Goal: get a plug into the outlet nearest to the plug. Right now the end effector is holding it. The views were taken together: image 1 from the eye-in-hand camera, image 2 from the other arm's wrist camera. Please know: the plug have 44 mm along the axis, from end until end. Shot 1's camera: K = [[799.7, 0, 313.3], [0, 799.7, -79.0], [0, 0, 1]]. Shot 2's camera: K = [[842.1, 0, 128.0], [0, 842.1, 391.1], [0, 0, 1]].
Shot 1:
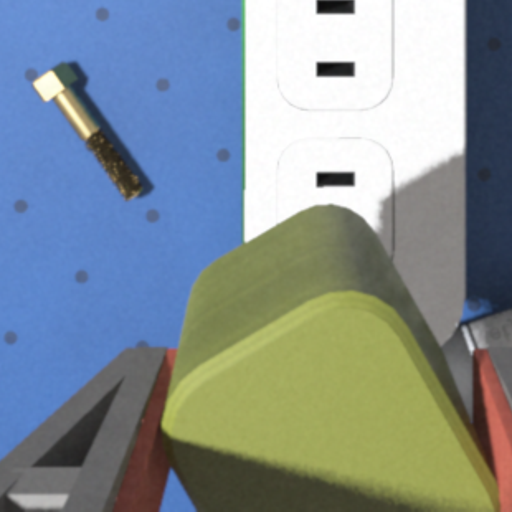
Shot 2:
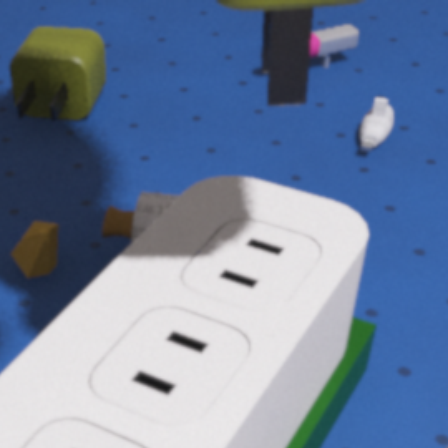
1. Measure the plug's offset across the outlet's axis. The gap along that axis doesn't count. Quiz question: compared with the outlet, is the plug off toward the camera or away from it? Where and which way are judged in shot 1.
Toward it
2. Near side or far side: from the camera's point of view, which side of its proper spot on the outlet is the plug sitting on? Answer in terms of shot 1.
Near side
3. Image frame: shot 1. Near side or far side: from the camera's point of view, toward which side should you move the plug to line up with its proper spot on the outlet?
Far side
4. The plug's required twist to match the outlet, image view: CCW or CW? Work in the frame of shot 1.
CW
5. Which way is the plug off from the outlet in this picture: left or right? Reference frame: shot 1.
left
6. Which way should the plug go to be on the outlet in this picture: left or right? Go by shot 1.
right
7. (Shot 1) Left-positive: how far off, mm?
4.9 mm
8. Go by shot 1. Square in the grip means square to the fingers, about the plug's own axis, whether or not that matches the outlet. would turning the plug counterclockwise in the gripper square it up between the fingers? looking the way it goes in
no
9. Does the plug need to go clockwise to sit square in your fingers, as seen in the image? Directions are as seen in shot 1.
Yes
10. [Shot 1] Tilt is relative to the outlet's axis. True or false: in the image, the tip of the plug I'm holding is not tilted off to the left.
False
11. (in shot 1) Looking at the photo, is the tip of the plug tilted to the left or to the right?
To the left.
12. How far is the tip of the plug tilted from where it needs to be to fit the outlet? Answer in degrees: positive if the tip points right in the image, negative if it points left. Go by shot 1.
-2°
